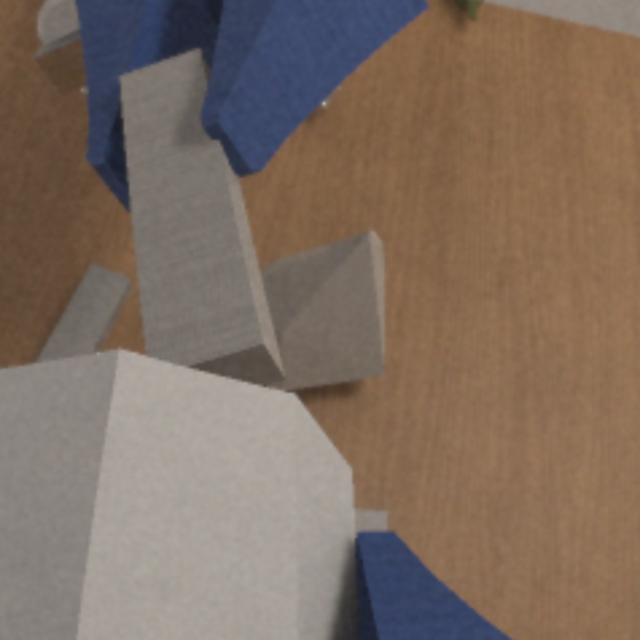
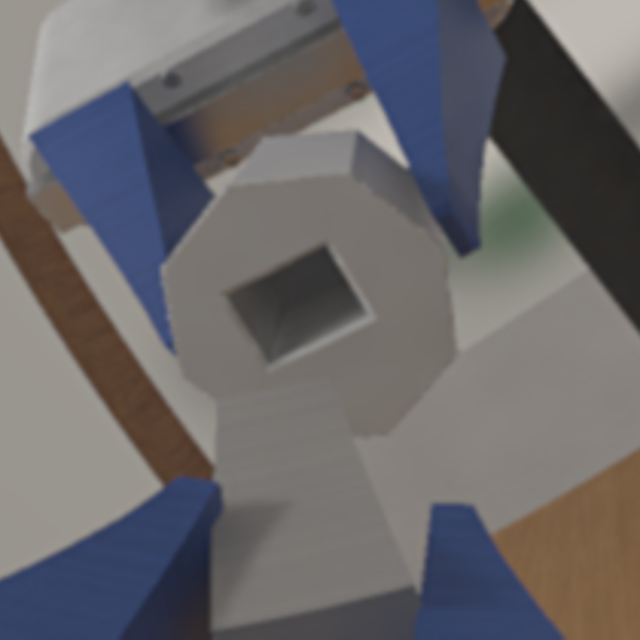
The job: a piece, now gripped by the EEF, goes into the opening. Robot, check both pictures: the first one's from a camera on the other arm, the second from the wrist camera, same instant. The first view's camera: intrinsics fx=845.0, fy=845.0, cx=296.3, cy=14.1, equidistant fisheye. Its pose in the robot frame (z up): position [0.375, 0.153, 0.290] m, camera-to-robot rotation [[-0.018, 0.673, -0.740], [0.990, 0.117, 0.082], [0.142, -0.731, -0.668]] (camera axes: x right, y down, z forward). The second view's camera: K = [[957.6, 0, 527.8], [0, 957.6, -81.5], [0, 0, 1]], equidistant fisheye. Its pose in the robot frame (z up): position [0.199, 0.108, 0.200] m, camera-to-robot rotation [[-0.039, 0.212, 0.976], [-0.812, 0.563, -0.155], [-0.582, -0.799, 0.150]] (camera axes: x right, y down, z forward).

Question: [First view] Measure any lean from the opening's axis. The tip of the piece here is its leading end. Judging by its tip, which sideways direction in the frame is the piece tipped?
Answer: Right

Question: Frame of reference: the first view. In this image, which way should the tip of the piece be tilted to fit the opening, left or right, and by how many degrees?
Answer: Left, 12 degrees

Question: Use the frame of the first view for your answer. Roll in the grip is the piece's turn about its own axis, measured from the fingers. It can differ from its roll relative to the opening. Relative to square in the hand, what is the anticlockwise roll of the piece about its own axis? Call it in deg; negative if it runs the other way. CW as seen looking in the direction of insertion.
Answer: 15

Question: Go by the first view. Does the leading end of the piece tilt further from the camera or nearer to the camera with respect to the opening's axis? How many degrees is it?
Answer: Further, 2°

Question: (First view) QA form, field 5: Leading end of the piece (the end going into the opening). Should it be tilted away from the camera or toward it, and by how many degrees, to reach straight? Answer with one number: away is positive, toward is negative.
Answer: -2°

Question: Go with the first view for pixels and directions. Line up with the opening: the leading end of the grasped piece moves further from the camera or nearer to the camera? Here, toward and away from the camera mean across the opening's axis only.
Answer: Nearer

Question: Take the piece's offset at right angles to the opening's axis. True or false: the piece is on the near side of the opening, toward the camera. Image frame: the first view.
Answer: False

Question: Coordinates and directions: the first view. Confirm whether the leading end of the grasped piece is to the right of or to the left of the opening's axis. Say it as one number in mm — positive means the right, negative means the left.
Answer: 7.5

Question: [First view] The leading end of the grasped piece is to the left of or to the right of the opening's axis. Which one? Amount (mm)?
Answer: Right, 7.5 mm

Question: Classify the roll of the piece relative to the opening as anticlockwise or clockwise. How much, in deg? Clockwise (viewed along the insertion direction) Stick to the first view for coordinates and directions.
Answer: Clockwise, 17°
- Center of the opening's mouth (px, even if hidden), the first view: (152, 454)
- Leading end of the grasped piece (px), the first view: (219, 379)
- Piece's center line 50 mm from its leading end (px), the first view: (177, 135)
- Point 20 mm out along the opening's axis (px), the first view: (167, 321)
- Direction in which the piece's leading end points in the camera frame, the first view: [0.21, 0.56, -0.80]
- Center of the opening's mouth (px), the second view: (296, 307)
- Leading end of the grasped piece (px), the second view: (282, 423)
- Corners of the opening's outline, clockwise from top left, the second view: (224, 297), (326, 245), (369, 316), (268, 366)
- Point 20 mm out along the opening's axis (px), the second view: (284, 356)
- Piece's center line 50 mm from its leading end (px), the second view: (314, 583)
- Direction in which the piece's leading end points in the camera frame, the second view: [-0.30, 0.20, 0.93]
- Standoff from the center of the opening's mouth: 17.6 mm
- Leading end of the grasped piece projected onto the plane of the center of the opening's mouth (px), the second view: (293, 374)
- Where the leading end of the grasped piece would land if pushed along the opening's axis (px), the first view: (212, 492)
